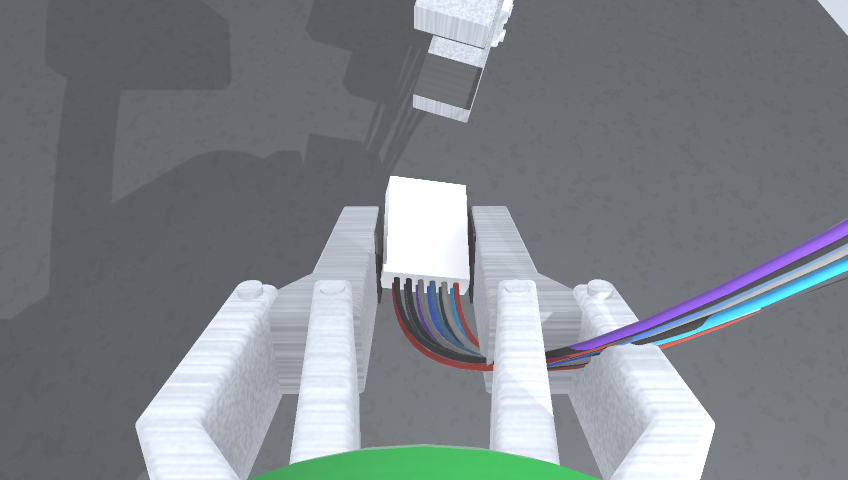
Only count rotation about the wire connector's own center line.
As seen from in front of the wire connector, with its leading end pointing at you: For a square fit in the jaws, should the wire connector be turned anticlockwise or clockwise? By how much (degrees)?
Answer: 12.1° clockwise
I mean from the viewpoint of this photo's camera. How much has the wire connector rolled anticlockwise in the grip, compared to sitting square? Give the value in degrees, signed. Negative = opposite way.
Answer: -12.1
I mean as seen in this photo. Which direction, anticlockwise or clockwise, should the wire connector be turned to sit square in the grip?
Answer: Anticlockwise
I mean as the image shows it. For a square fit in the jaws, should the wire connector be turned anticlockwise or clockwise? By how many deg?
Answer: 12.1° anticlockwise
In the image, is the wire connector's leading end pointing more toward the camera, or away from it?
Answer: Away
